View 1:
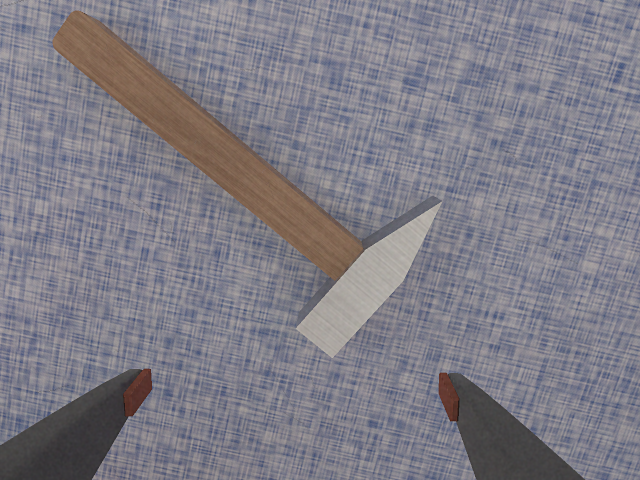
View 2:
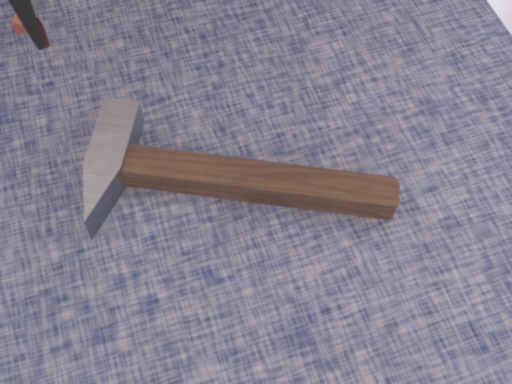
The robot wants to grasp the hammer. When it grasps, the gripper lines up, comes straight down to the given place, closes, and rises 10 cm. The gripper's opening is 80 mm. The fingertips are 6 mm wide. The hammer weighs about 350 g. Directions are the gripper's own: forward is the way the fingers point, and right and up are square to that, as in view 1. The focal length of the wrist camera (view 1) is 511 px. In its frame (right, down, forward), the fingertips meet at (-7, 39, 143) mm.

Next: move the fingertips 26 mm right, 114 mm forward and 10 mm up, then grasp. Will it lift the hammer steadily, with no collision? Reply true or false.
true

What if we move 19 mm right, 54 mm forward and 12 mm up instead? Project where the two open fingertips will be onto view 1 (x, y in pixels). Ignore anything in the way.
(248, 284) and (460, 286)

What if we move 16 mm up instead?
(148, 325) and (441, 328)
